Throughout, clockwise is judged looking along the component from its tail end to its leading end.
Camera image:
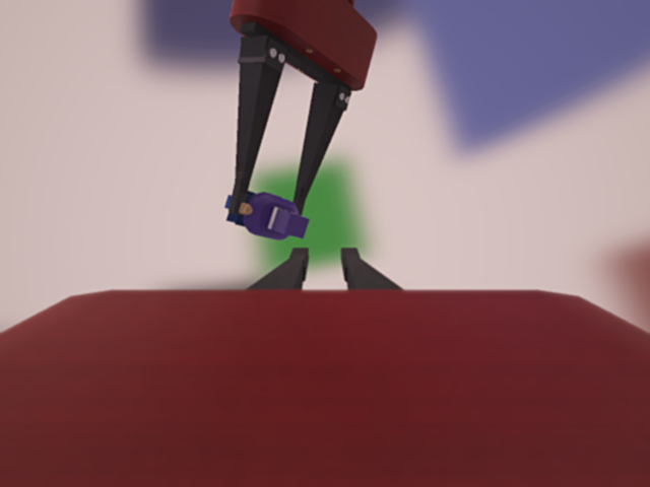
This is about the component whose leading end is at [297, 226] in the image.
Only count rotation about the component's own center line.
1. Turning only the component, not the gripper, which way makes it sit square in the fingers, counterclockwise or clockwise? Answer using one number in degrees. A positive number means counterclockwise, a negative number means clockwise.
-6
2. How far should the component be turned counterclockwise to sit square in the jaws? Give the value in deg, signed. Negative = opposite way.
-6
